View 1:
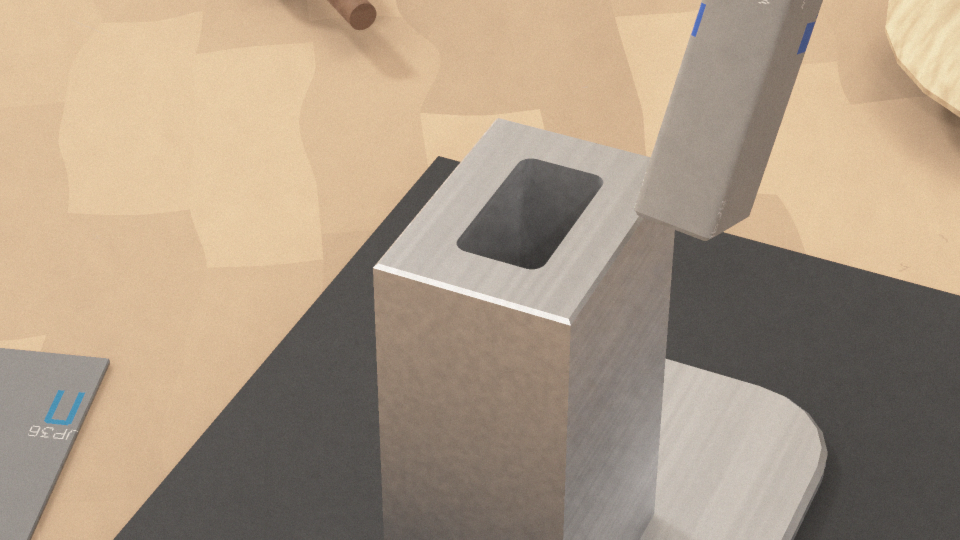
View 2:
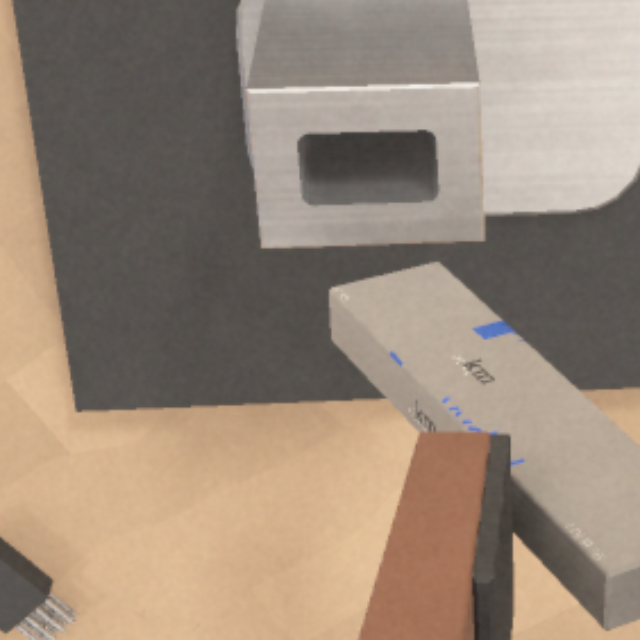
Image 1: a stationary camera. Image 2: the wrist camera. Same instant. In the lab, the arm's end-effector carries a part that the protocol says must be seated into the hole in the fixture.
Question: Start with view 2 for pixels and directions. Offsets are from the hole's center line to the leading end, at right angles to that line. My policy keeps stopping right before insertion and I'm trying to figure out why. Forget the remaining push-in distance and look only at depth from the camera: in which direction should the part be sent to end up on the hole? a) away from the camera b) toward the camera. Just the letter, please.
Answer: b

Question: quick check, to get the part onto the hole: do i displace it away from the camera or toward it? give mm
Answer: toward the camera, 16.7 mm

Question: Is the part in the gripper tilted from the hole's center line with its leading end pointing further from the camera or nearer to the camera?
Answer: nearer

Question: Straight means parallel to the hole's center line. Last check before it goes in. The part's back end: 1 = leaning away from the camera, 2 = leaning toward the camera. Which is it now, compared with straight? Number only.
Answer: 1

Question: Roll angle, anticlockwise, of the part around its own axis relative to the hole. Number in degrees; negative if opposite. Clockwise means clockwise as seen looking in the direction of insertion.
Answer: 0

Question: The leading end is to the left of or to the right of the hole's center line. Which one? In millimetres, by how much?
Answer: right, 2.3 mm

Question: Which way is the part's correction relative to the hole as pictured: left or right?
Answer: Left

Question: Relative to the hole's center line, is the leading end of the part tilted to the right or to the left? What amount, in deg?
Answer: left, 26°

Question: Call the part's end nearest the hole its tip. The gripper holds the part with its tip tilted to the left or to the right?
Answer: The tip is tilted to the left.
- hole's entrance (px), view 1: (531, 211)
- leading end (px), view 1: (691, 216)
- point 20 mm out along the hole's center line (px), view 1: (534, 44)
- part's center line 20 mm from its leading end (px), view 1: (755, 24)
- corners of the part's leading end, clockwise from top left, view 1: (636, 215), (679, 194), (744, 218), (705, 241)
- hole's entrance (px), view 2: (368, 168)
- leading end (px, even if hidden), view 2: (385, 300)
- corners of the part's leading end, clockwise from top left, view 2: (330, 289), (436, 263), (437, 310), (333, 337)
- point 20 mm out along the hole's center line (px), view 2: (367, 223)
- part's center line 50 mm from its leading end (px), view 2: (577, 490)
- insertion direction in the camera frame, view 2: [-0.10, -0.51, 0.86]
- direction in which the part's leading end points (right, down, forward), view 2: [-0.52, -0.52, 0.67]
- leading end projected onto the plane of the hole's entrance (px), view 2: (385, 288)
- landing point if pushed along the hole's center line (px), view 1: (689, 247)
